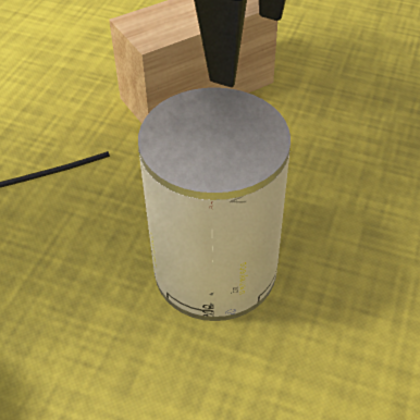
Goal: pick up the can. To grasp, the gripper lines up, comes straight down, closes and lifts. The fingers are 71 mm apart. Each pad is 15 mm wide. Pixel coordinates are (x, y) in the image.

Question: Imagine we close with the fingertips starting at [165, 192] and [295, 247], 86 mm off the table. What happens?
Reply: A finger hits the can on the way in.
